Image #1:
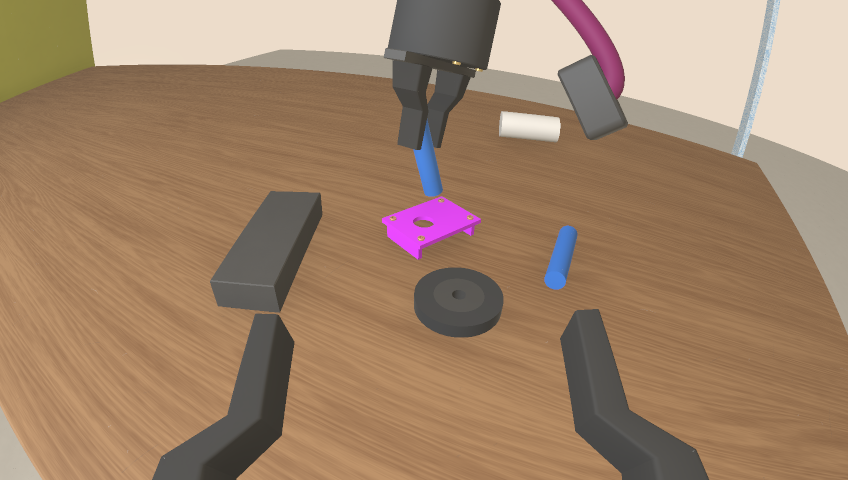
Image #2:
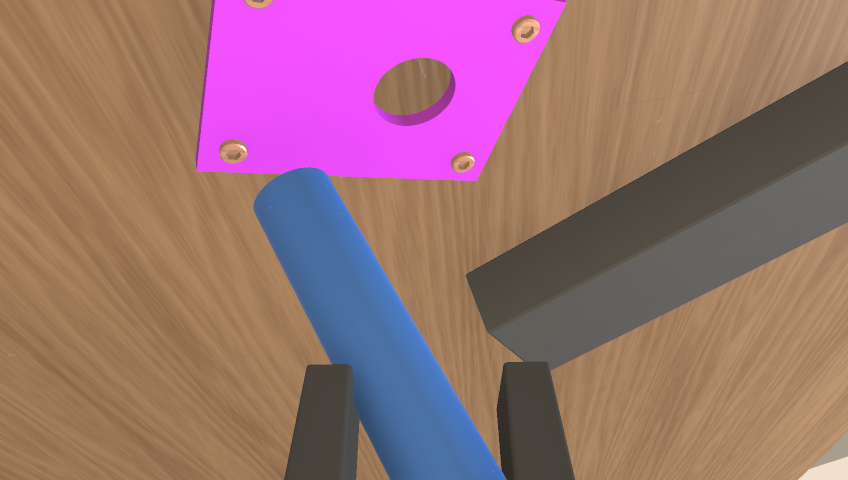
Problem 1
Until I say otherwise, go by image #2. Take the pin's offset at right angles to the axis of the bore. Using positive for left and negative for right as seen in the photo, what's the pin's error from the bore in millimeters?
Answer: +24.8 mm
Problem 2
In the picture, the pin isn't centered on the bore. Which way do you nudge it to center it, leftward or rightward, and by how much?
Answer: Rightward, 24.8 mm
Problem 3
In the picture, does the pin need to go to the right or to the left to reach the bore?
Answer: It needs to go to the right.
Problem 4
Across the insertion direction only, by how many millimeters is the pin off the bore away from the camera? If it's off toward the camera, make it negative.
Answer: +4.0 mm
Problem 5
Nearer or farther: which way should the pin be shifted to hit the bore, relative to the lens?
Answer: Nearer
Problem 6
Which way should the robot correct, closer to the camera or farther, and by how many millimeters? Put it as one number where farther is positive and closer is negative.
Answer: -4.0 mm
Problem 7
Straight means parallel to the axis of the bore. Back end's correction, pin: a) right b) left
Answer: b
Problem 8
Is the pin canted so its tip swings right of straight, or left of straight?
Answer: Left
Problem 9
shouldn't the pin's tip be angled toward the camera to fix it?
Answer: no
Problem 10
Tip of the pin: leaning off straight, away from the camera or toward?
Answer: Toward
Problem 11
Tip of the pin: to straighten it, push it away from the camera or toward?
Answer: Away
